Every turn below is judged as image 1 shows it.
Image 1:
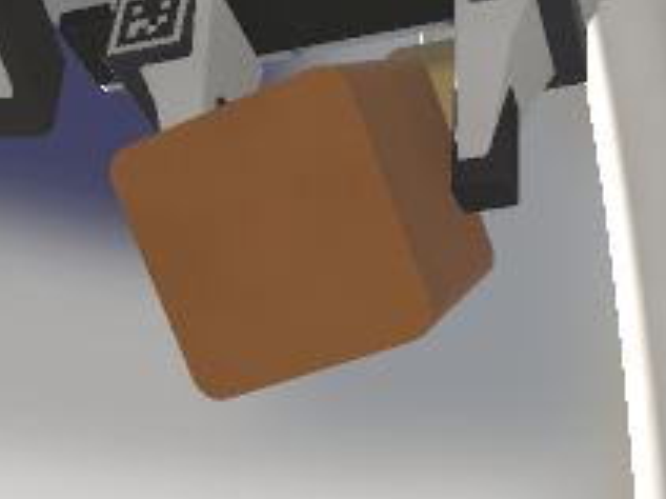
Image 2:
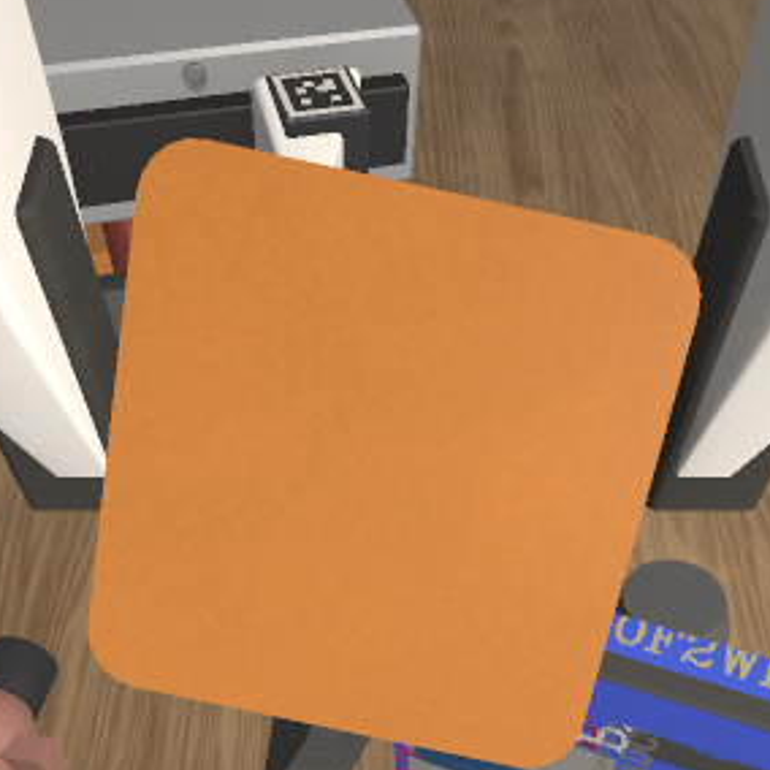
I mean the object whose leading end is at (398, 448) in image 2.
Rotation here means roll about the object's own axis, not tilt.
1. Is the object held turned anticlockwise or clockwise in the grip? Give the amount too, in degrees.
Anticlockwise, 12 degrees

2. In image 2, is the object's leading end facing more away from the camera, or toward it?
Away

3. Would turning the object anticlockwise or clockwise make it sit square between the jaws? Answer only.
Clockwise
